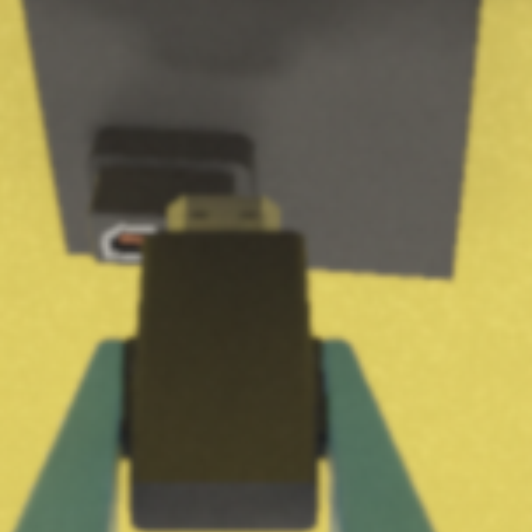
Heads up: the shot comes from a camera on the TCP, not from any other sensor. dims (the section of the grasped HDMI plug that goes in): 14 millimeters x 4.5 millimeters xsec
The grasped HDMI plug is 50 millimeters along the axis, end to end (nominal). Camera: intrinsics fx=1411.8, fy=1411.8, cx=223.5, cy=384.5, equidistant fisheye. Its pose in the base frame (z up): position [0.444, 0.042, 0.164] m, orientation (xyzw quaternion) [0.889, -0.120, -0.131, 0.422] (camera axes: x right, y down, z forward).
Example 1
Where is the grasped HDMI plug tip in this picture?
(223, 208)
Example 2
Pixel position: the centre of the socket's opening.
(158, 244)
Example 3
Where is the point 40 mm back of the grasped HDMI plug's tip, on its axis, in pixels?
(223, 439)
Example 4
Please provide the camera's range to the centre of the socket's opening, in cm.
20.0 cm
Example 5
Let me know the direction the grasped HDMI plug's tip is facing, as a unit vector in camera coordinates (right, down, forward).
[0.00, -0.71, 0.71]
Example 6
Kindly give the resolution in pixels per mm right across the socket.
7.1
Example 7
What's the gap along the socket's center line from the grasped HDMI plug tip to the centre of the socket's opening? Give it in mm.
8.8 mm
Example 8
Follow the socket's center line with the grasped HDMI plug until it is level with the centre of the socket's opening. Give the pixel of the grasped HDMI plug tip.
(232, 161)
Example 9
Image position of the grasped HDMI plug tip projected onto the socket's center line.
(148, 290)
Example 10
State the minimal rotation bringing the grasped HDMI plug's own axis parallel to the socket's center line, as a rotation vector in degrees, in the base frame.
[4, -9, 0]
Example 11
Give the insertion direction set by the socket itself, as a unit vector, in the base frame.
[0.00, 0.00, -1.00]
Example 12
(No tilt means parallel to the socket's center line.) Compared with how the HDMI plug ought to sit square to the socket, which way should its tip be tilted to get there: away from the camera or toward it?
Toward it
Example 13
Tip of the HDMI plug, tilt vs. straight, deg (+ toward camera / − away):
-8°
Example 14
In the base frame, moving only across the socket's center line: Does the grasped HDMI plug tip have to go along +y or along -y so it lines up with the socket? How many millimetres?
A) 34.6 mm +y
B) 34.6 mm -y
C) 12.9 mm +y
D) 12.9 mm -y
D
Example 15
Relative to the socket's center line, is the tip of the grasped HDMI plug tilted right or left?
Left
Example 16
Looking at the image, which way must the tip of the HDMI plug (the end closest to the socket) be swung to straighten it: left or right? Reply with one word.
right
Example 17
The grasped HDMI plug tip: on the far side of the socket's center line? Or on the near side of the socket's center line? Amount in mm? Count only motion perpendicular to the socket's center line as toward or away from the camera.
Near side, 18.7 mm
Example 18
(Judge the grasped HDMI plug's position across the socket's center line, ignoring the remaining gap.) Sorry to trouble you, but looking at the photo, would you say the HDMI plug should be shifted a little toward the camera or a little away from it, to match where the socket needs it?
away
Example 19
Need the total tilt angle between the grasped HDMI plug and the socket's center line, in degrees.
10 deg
